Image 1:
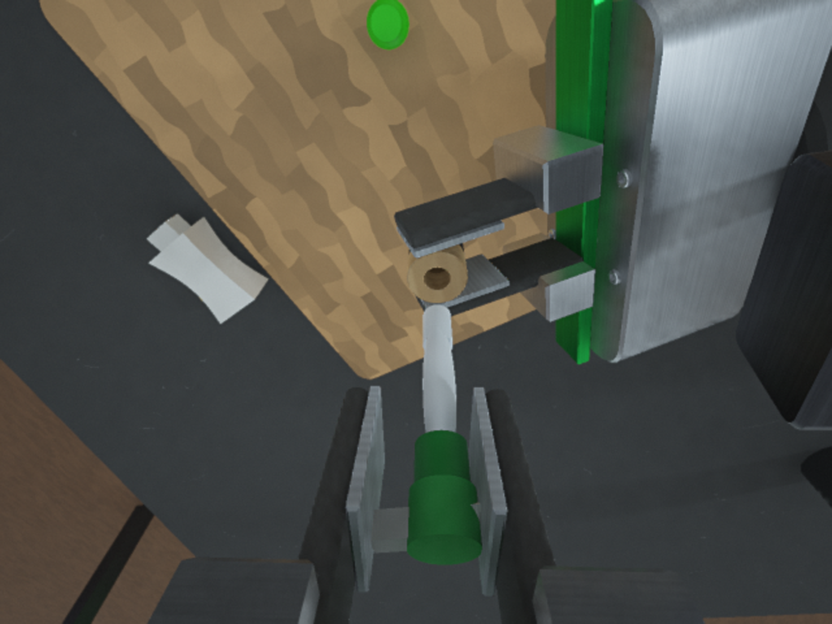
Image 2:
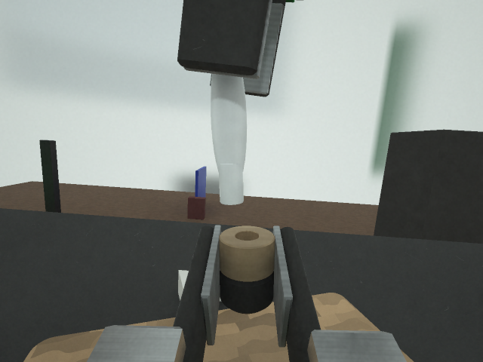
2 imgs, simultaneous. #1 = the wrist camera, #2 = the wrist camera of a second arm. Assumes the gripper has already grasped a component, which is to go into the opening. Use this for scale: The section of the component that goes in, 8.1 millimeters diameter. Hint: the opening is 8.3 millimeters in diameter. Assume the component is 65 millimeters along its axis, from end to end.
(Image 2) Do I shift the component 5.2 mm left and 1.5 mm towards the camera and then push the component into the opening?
No. That move goes the wrong way. Move the component 5.2 mm right and 1.5 mm towards the camera. Then guide it straight in.
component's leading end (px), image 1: [436, 314]
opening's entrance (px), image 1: [437, 279]
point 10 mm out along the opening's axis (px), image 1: [438, 297]
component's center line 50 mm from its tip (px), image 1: [441, 470]
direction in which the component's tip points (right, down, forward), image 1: [0.02, -0.63, 0.78]
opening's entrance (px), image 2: [247, 235]
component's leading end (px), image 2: [231, 202]
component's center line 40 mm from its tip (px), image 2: [227, 78]
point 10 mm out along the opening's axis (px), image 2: [247, 207]
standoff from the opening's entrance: 11.4 mm
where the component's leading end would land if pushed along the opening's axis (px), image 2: [232, 233]
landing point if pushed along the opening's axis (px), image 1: [436, 293]
